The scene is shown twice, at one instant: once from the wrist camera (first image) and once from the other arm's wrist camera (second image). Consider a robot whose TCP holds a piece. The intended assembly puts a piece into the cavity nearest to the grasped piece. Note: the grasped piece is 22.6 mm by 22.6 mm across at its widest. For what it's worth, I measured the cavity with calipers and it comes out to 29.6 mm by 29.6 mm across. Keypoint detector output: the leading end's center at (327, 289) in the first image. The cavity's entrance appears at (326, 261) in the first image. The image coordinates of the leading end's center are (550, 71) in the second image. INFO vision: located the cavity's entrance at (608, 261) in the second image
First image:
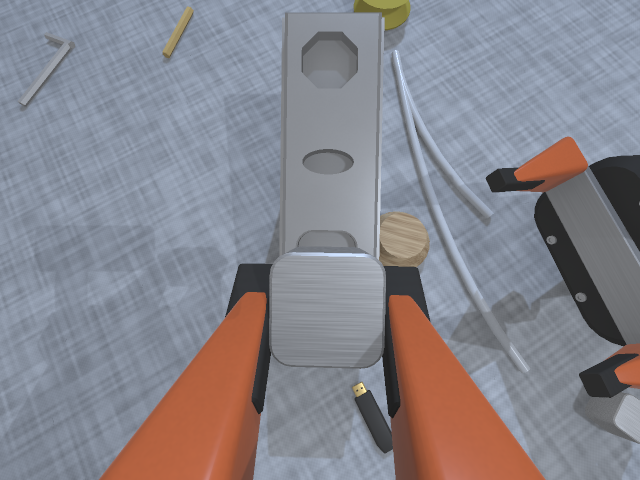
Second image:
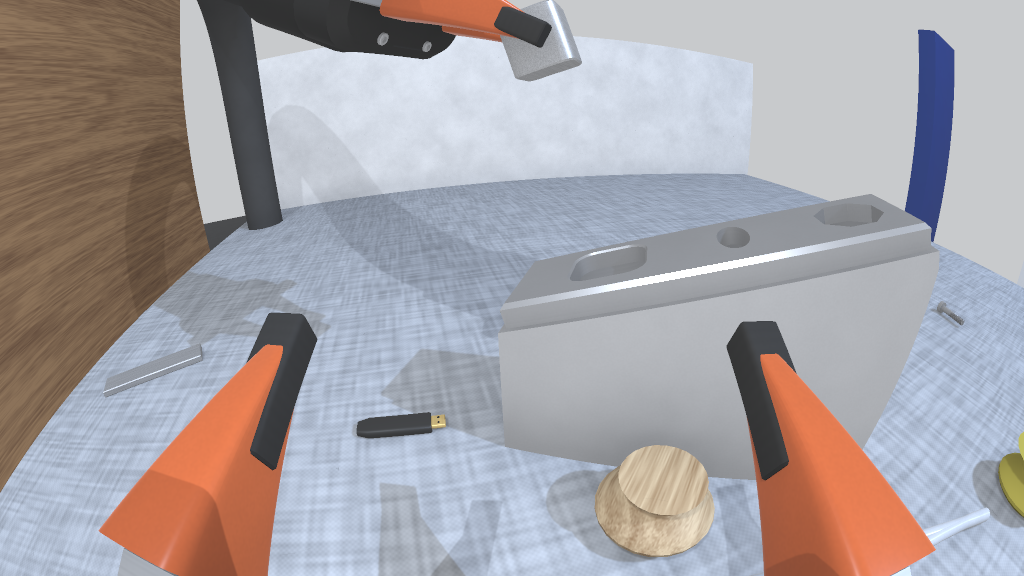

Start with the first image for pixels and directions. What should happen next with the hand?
It's lined up and straight, so guide it straight in.
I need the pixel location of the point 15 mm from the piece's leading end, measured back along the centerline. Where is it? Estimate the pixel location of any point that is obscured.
(327, 301)
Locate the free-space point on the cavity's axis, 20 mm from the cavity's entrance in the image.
(326, 265)
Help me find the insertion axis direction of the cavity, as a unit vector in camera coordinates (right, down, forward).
[0.03, -0.03, 1.00]
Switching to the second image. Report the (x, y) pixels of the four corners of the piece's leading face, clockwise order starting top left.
(514, 78), (573, 58), (582, 64), (531, 81)
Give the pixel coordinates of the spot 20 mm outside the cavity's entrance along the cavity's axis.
(595, 212)
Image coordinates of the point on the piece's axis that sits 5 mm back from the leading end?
(545, 58)
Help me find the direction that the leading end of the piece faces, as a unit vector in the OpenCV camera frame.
[0.31, 0.90, 0.31]
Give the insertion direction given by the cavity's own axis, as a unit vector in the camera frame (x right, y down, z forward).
[0.32, 0.90, 0.31]
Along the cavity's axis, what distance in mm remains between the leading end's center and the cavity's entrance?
75 mm
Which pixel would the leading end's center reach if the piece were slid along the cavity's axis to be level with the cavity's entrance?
(608, 262)
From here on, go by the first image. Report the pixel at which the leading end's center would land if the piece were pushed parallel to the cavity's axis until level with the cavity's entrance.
(327, 260)
